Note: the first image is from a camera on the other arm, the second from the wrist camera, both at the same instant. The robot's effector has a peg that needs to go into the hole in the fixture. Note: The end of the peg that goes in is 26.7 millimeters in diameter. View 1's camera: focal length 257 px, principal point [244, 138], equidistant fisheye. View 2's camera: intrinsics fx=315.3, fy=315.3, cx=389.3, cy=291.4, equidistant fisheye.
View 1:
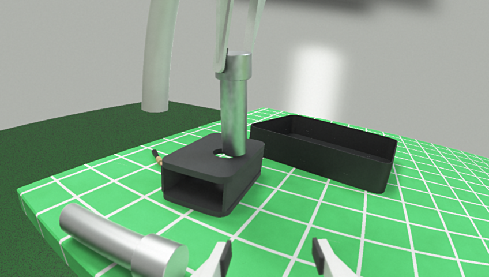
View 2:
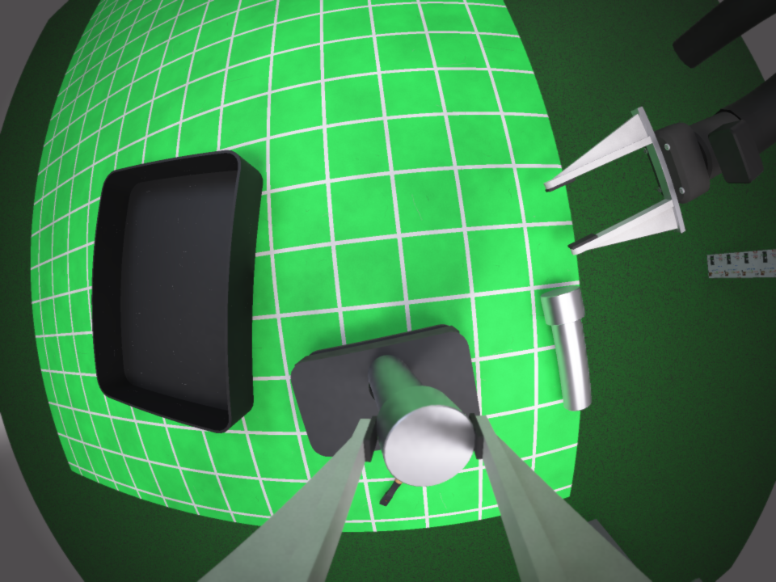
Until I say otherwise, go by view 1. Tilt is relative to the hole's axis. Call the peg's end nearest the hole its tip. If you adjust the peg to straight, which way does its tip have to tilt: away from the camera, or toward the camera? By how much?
Toward the camera, 9 degrees

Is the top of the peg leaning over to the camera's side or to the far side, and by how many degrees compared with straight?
To the camera's side, 9 degrees.

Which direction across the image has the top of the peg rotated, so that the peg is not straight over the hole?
Left

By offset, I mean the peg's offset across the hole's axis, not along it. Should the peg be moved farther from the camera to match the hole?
Yes

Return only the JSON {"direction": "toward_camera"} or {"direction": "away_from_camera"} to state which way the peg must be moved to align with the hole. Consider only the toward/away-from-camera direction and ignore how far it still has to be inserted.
{"direction": "away_from_camera"}

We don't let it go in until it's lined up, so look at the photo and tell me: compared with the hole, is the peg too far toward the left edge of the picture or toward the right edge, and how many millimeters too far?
Toward the right edge, 10 mm

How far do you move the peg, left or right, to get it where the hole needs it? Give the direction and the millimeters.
10 mm left
